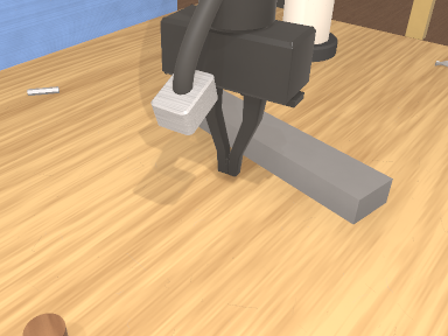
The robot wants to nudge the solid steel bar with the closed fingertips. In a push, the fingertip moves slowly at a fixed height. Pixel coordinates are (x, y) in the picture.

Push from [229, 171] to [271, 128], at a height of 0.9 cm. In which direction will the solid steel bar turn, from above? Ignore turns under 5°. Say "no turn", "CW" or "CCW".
CW
